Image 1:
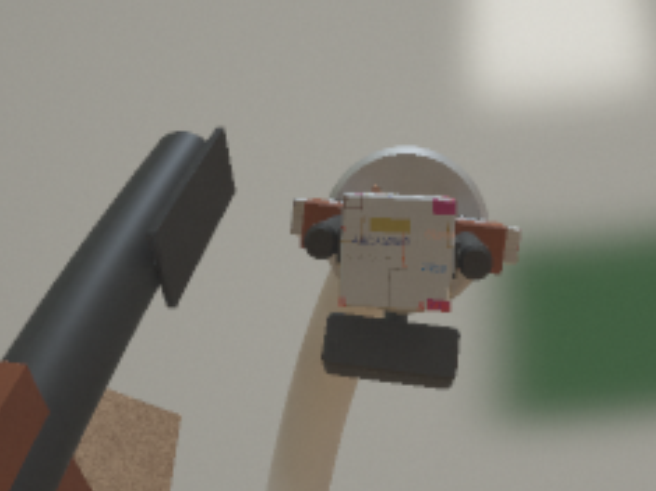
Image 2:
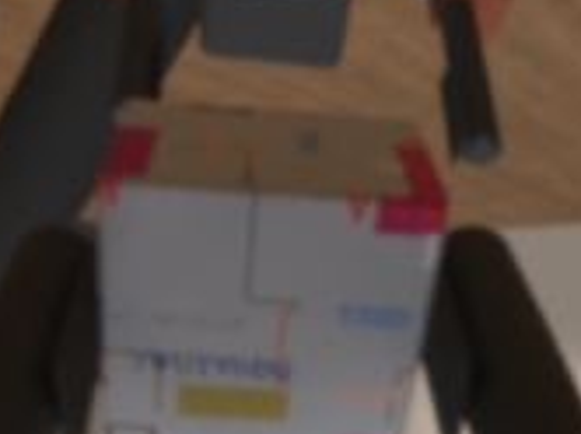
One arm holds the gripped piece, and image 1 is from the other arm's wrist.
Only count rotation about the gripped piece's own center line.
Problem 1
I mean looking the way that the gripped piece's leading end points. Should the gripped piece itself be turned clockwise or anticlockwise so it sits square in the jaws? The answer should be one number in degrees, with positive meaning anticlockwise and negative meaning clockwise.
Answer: 4

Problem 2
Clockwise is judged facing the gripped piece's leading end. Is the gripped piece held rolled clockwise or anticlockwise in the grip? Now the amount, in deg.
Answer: Anticlockwise, 4°

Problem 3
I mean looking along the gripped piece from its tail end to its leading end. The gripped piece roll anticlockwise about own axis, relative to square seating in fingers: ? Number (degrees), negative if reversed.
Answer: -4

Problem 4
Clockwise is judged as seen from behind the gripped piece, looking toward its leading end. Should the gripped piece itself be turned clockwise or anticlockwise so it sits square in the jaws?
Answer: Anticlockwise
